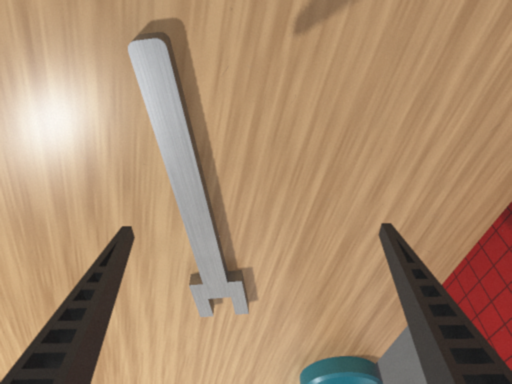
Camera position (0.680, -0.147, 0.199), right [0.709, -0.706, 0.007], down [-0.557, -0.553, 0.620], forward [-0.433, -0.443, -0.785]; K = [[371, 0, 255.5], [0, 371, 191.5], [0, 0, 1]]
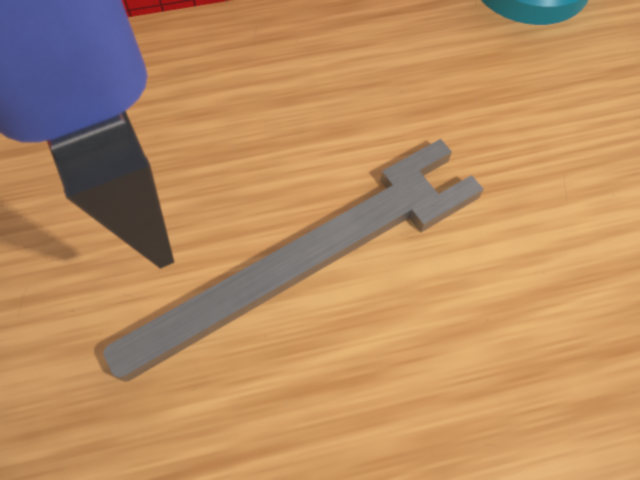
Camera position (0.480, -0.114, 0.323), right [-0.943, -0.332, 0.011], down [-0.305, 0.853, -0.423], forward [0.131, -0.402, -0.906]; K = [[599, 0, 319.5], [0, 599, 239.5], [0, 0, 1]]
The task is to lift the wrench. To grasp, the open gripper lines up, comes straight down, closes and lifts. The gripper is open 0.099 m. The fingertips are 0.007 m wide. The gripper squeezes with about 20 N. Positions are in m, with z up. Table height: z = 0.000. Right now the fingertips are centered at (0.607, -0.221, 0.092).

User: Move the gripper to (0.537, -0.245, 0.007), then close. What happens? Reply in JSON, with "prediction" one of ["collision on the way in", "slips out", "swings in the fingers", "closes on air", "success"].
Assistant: {"prediction": "success"}
